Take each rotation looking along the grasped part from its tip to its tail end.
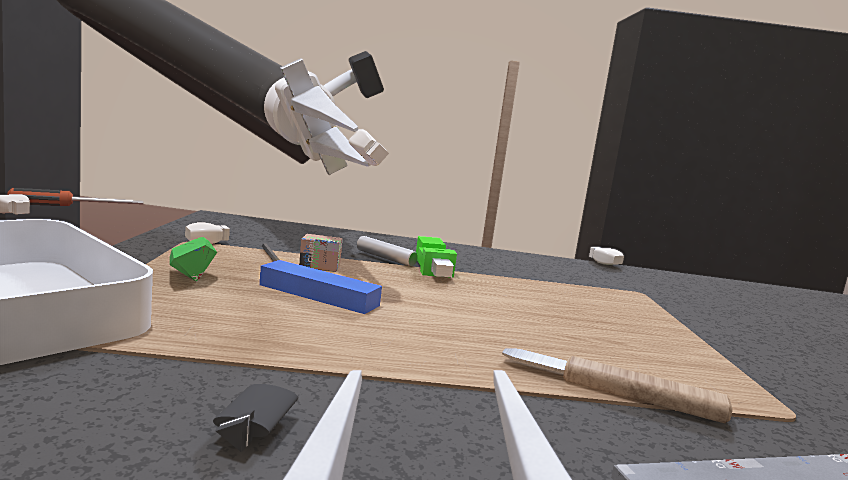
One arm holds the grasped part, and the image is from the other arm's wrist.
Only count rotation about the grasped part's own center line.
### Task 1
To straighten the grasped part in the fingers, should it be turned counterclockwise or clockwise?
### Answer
clockwise
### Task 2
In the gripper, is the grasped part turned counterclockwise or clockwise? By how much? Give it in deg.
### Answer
counterclockwise, 22.0°
